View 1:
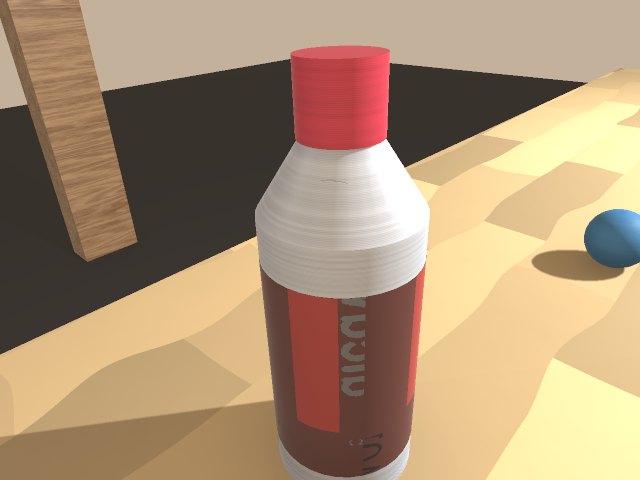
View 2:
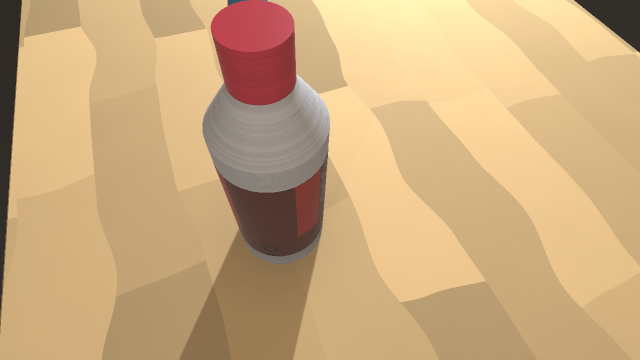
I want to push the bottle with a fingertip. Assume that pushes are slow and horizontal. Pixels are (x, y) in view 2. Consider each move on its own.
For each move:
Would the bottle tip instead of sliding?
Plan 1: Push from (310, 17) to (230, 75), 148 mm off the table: Yes.
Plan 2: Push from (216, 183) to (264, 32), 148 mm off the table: Yes.
